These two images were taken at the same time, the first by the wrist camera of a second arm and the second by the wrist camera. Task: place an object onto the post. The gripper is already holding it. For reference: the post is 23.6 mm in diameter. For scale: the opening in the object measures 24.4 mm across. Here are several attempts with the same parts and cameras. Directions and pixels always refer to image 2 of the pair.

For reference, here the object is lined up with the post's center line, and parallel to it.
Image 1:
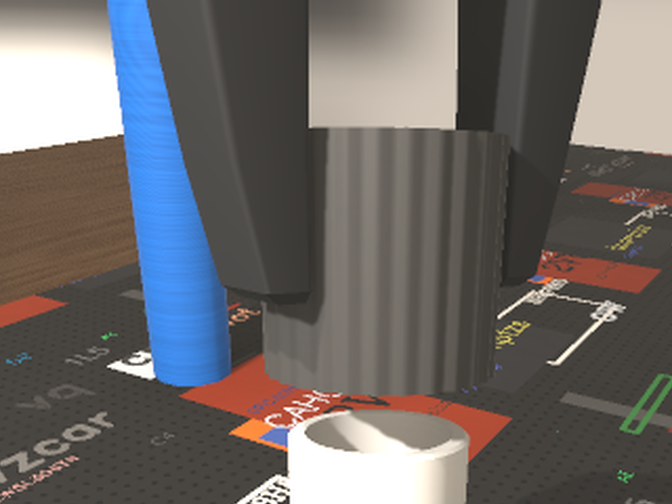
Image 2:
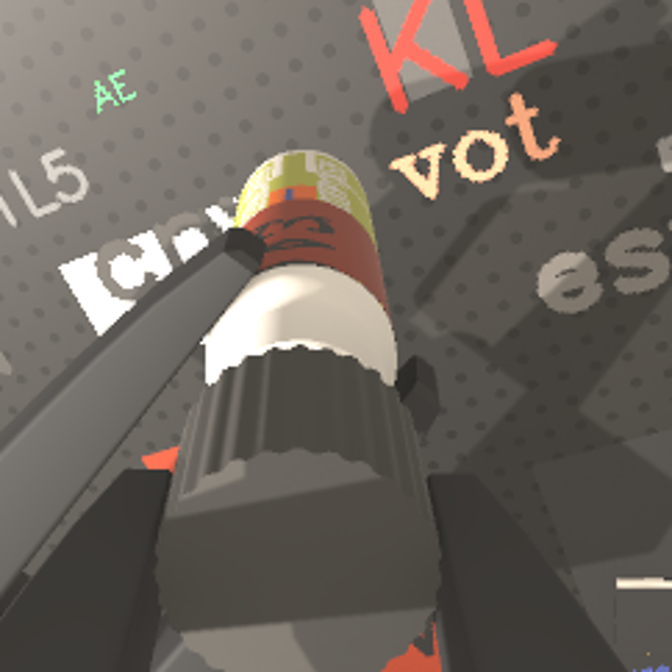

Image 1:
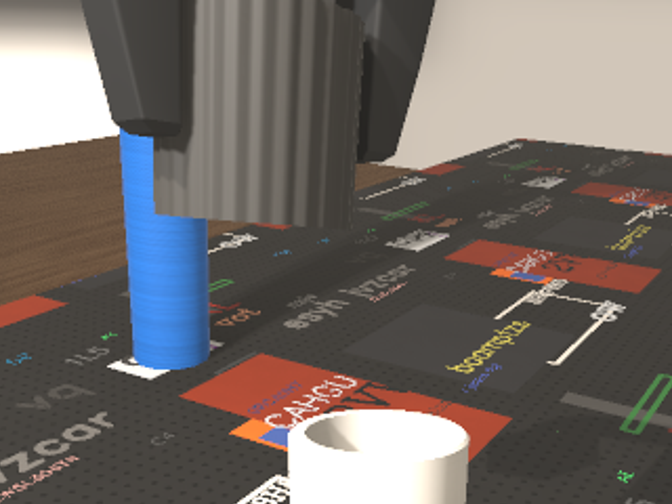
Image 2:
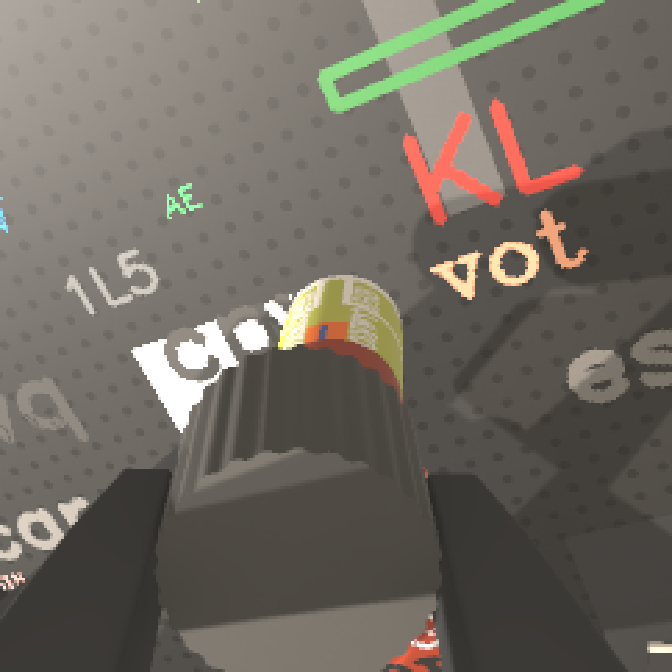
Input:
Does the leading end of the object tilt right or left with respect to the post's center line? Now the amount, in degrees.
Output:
4° left
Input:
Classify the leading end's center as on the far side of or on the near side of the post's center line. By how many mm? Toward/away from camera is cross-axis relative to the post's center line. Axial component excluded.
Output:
31.5 mm to the near side
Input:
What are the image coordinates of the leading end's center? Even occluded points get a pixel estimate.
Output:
[299, 456]
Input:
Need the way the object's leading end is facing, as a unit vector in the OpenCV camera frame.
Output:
[0.05, -0.46, 0.88]

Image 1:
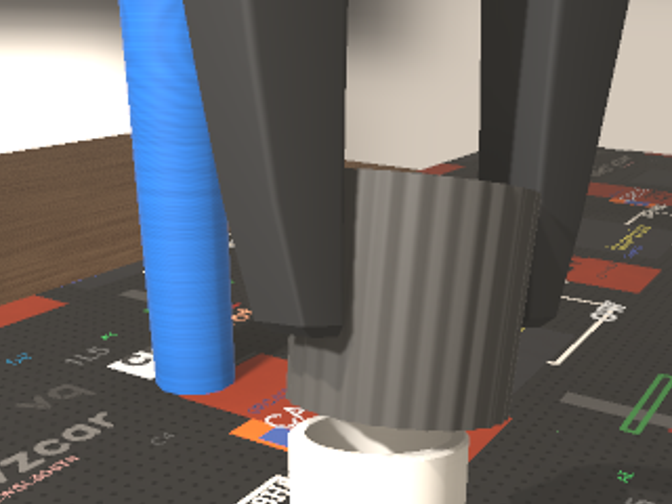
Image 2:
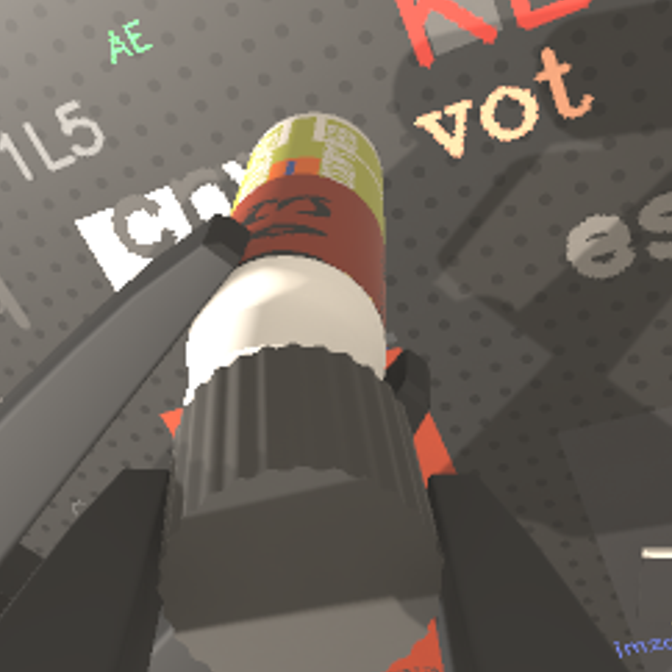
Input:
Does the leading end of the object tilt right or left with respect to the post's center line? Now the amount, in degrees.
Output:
6° left
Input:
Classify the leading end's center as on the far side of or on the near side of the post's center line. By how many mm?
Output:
0.2 mm to the far side
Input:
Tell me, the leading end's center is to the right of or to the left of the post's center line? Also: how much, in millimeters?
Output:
2.6 mm right
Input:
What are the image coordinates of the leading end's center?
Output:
[292, 451]
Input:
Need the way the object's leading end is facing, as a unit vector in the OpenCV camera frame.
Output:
[0.00, -0.53, 0.85]
